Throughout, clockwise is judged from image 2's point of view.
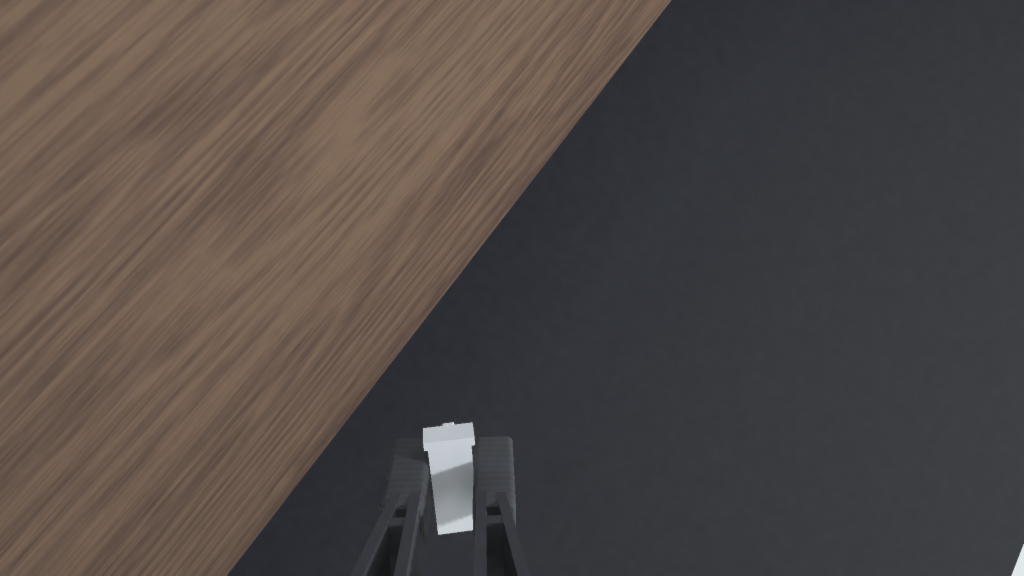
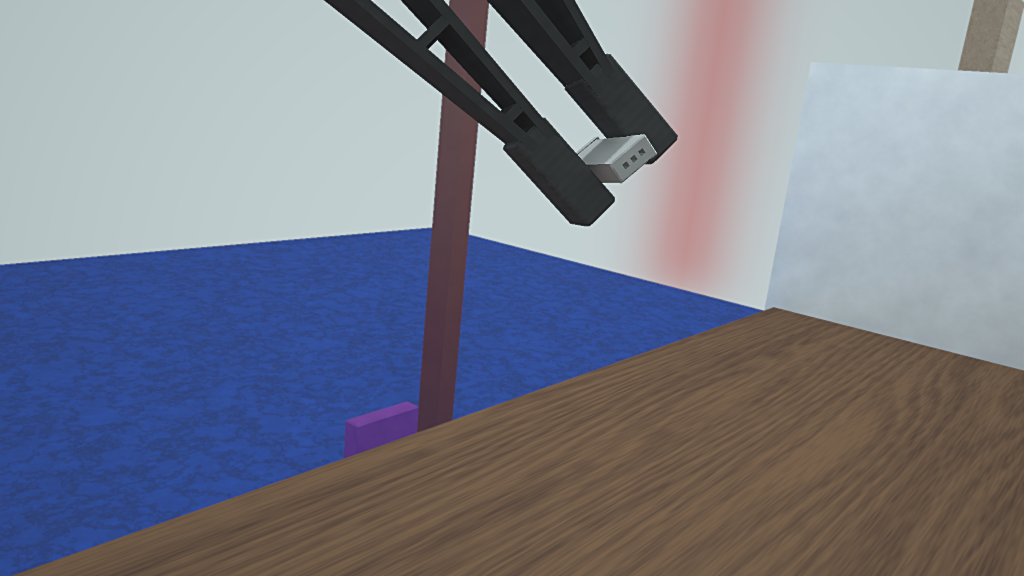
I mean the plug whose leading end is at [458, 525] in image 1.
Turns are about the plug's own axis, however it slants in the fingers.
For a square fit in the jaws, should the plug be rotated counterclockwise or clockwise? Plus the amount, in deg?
Counterclockwise, 6°
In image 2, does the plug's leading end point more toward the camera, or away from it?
Toward
